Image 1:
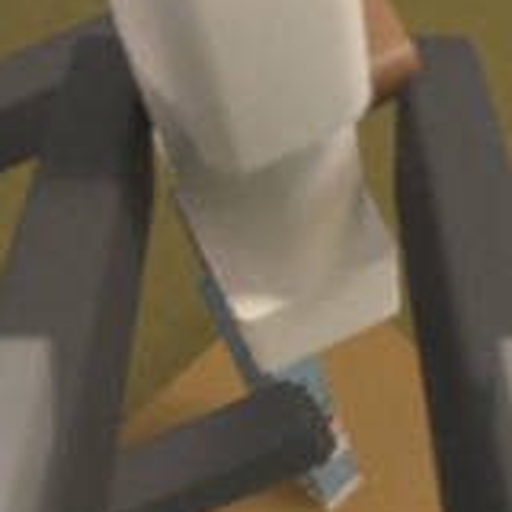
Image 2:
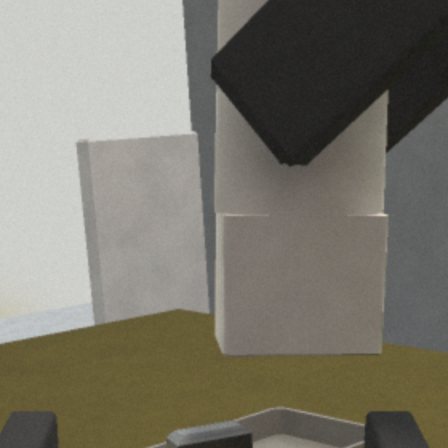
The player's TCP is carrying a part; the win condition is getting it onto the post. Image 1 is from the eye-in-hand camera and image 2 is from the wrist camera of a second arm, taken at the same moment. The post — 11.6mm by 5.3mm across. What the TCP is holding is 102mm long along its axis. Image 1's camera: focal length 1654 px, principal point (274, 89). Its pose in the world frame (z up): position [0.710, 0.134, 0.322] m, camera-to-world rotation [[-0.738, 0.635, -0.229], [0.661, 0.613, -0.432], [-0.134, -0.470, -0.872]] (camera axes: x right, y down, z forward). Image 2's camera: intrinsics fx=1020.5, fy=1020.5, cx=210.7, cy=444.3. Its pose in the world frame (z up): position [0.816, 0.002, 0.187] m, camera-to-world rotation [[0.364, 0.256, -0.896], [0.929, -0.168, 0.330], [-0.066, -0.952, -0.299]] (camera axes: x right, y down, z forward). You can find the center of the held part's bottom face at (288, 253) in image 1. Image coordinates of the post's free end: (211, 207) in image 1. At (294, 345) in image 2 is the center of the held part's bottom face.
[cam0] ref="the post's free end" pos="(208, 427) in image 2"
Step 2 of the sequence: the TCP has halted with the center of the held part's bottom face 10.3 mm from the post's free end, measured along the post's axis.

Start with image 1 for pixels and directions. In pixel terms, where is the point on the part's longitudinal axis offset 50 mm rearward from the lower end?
(236, 54)
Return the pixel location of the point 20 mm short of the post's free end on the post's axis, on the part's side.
(181, 132)
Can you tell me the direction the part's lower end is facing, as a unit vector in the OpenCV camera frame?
[0.09, 0.42, 0.90]
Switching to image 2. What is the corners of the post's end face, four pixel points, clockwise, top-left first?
(175, 430), (233, 420), (241, 425), (181, 435)
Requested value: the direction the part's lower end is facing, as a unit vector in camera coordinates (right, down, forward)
[0.00, 0.96, 0.28]
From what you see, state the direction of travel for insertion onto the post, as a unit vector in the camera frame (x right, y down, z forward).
[0.07, 0.95, 0.30]
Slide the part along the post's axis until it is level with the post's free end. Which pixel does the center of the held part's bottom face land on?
(297, 410)
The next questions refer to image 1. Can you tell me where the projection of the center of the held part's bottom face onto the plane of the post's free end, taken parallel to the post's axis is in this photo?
(299, 287)
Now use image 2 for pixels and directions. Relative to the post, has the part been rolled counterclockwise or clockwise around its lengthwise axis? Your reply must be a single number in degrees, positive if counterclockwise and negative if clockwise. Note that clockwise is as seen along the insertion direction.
-18
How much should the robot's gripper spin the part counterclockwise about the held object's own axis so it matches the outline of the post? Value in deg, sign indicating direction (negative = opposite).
18
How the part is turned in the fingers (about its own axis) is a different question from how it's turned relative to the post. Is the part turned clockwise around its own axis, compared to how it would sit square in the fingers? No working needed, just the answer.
No
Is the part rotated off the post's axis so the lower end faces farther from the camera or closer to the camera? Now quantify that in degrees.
Closer, 1°
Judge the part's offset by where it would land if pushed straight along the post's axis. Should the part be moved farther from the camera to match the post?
No
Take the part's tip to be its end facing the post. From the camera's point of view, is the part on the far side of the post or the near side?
The far side
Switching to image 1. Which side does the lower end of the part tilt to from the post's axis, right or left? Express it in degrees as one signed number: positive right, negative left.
-1
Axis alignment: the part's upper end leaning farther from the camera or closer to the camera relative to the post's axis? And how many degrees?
Closer, 4°
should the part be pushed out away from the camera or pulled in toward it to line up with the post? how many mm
pushed out away from the camera, 13.6 mm
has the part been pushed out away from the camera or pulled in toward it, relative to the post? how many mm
pulled in toward the camera, 13.6 mm
